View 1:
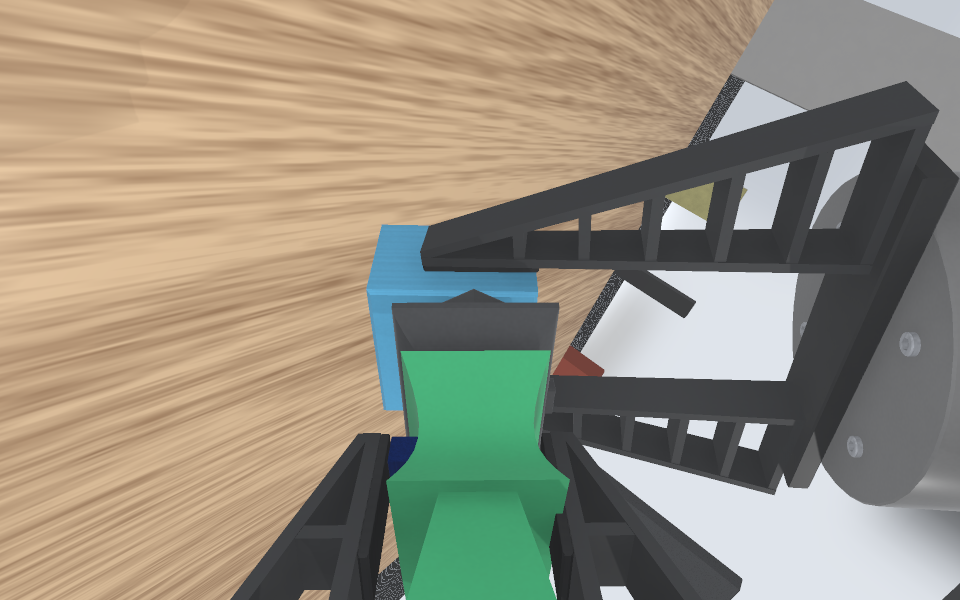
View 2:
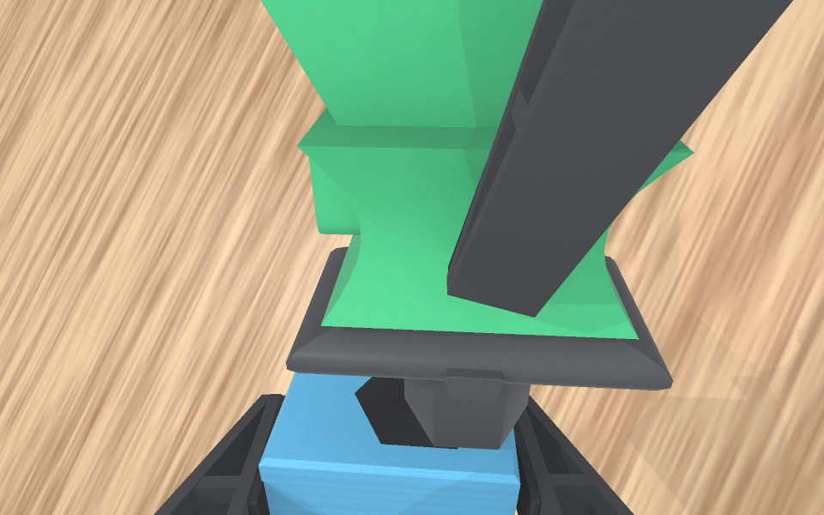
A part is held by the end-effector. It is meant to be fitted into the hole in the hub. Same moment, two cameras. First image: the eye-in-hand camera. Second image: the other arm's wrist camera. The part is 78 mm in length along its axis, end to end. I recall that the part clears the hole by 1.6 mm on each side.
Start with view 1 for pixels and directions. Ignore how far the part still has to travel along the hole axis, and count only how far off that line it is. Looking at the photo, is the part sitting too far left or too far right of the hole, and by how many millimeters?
Too far right, 1.7 mm
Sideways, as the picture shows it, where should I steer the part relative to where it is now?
Further left
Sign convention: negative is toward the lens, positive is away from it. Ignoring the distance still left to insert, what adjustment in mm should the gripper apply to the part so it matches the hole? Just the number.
8.1
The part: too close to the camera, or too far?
Too close
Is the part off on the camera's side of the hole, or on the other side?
the camera's side
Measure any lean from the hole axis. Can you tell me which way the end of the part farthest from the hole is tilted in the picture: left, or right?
Right
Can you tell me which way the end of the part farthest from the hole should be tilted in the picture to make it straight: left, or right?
Left
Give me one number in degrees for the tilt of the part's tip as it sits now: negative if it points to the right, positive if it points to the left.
+2°
